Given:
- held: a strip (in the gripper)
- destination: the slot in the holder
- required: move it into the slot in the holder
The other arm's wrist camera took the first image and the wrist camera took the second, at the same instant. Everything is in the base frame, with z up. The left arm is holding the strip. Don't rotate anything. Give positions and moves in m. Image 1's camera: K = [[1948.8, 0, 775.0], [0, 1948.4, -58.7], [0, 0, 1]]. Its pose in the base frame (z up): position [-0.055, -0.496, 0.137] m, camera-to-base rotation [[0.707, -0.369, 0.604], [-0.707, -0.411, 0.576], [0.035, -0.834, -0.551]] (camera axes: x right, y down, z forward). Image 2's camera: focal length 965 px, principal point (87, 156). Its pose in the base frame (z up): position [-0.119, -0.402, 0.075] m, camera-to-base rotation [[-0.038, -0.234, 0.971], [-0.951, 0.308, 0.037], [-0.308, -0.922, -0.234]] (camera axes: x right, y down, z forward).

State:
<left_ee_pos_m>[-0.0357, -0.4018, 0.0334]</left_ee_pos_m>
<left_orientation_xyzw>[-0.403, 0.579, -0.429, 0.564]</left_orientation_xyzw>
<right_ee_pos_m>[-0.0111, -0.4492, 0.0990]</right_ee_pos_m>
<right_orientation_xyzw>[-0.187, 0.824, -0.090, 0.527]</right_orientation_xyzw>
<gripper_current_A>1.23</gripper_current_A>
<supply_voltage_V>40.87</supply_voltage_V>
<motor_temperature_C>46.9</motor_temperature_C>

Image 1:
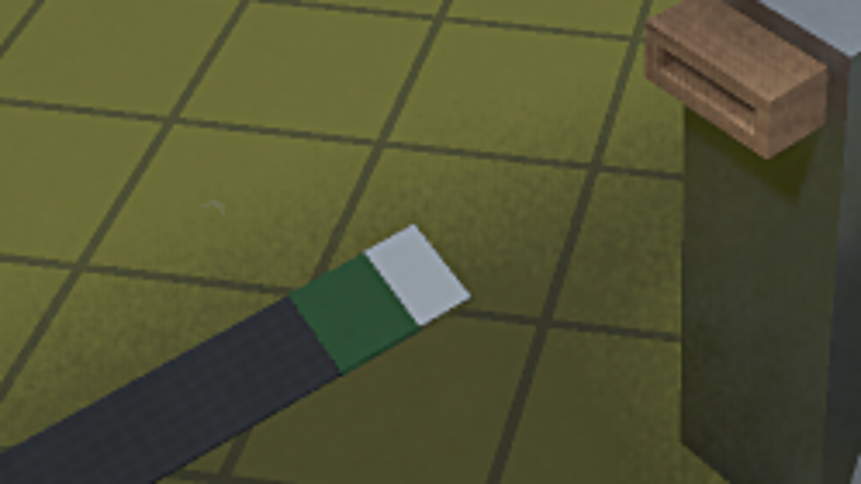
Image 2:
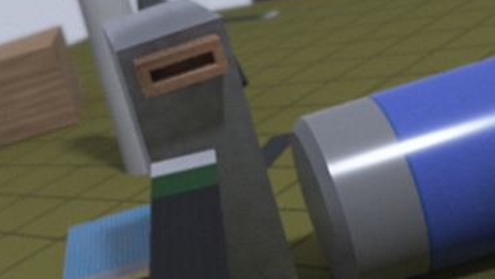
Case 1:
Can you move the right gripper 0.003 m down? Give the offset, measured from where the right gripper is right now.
[0.0000, 0.0000, -0.0030]
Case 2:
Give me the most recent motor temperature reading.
46.9 C
